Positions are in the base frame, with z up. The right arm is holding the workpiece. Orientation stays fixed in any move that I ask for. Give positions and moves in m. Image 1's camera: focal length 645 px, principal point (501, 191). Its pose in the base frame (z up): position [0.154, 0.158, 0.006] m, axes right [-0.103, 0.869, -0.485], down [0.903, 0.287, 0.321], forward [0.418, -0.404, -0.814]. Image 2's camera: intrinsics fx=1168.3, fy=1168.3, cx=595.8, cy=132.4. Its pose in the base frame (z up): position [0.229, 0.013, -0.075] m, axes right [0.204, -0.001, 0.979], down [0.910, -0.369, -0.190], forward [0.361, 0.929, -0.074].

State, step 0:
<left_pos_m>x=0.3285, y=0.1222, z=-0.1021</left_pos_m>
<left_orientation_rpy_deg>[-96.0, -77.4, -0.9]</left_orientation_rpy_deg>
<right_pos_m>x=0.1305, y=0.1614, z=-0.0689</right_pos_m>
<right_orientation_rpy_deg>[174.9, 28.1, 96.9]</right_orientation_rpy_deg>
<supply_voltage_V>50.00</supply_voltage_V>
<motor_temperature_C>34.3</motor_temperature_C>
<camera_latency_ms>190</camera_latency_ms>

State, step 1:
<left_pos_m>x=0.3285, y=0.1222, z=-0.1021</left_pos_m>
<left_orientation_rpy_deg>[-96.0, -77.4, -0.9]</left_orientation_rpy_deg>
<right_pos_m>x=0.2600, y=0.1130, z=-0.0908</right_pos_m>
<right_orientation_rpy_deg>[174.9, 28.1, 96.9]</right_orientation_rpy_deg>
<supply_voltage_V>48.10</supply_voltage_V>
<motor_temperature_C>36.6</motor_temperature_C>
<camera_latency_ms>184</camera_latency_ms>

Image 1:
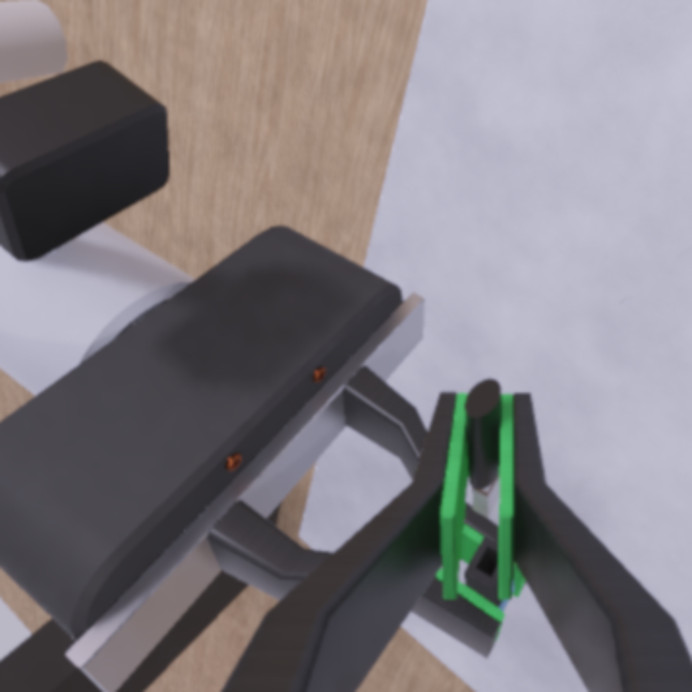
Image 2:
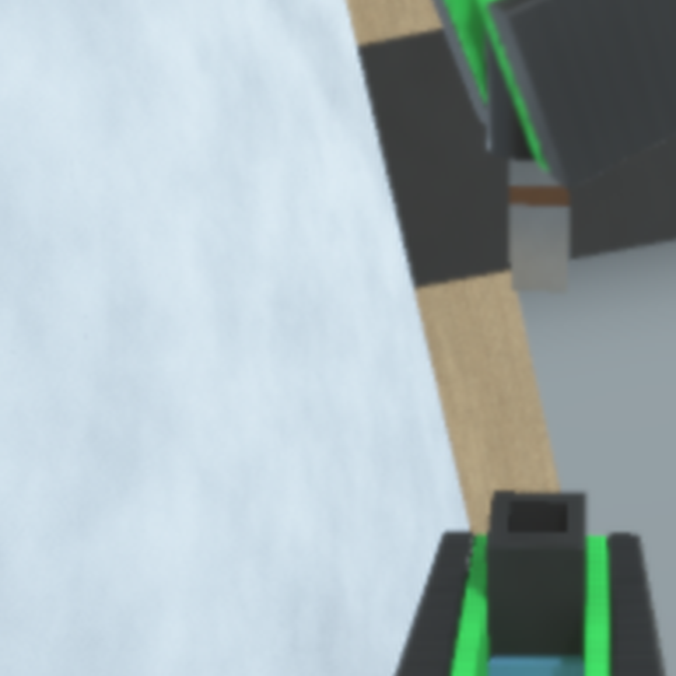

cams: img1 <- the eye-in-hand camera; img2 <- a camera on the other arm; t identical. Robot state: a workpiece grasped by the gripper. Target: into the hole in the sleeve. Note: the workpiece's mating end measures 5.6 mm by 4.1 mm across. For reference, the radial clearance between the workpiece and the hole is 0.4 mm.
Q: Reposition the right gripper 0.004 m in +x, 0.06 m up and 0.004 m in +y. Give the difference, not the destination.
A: x=0.0040, y=0.0040, z=0.0600
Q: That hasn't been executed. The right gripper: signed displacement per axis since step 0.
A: x=0.1295, y=-0.0484, z=-0.0219
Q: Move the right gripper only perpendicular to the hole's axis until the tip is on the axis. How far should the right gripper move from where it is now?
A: x=-0.0001, y=0.0000, z=-0.0003
